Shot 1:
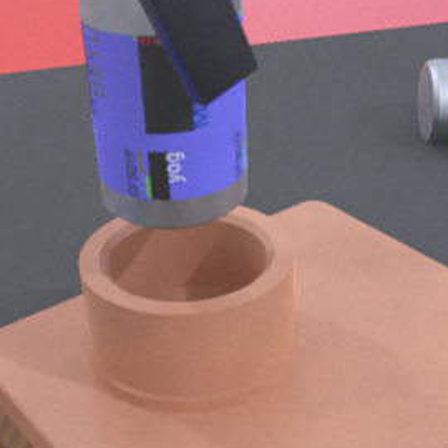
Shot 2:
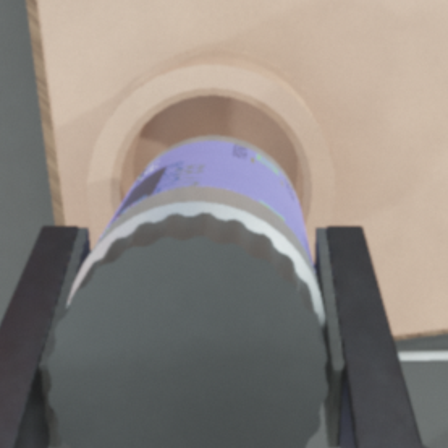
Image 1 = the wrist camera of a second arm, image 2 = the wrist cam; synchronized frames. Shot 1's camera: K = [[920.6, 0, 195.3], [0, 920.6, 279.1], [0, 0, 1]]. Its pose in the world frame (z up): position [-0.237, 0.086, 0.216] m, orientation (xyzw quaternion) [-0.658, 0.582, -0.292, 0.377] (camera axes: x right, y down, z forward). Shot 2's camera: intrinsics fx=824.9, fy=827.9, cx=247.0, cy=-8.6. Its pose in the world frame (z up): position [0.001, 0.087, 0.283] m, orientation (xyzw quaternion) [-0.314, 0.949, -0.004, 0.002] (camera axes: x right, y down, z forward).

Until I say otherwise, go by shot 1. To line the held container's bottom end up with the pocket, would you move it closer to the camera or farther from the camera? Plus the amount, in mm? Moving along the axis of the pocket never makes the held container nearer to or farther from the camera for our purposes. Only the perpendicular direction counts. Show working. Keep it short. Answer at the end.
Shot 1: leading end at x=175, y=197, pocket at x=186, y=252
Shot 2: leading end at x=213, y=221, pocket at x=211, y=189
Let g be the gap along the axis, d the offset away from shot 1's camera, and s the offset to the right in shot 1
s ≈ -1.9 mm
In shot 1 it looks 14.8 mm out along the axis: 0.85 g + 0.52 d = 14.8
In shot 2 it looks 1.9 mm across the axis (right is positive): -0.97 d + 0.24 s = 1.9
Solving: g = 18.9 mm, d = -2.4 mm
Final answer: 2.4 mm farther
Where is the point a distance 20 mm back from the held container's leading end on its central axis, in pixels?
x=170, y=128
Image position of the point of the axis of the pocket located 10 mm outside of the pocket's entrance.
x=184, y=221
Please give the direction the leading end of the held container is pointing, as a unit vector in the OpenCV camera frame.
[0.05, 0.84, 0.54]
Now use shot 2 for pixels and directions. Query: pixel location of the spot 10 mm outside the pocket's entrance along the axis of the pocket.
x=209, y=199
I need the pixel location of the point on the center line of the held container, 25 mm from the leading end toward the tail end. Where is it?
x=207, y=256
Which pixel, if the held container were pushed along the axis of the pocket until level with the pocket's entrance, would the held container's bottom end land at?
x=216, y=200
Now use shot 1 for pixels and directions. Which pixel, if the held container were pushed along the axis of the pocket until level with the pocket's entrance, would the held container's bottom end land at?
x=179, y=257
